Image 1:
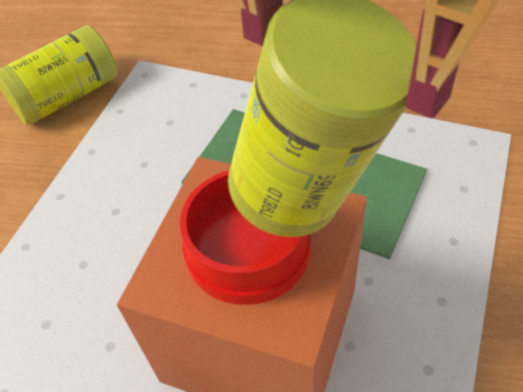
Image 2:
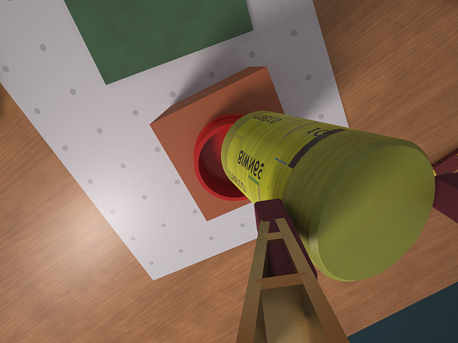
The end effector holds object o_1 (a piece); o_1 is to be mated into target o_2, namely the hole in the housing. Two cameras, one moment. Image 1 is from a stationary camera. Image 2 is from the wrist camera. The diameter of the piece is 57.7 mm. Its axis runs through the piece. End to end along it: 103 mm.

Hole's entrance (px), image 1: [243, 216]
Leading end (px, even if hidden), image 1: [284, 186]
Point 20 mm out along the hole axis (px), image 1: [239, 193]
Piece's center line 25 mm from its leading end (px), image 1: [296, 160]
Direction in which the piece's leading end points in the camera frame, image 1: [-0.18, 0.46, 0.87]
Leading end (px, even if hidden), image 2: [258, 151]
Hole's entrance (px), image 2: [235, 164]
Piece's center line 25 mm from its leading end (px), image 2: [275, 160]
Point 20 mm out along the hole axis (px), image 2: [237, 173]
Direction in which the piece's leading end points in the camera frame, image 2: [-0.33, -0.30, 0.89]
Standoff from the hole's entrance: 22 mm
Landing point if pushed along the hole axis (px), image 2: [254, 143]
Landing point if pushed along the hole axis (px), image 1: [286, 211]

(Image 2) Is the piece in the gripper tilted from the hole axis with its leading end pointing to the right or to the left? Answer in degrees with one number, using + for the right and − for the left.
-16.7

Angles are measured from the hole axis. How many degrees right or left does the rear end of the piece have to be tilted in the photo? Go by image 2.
16.7° left.

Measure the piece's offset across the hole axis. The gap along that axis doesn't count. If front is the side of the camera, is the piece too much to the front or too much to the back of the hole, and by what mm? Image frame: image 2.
Too much to the front, 12 mm.

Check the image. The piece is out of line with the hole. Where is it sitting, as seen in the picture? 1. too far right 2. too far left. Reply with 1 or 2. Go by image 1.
1
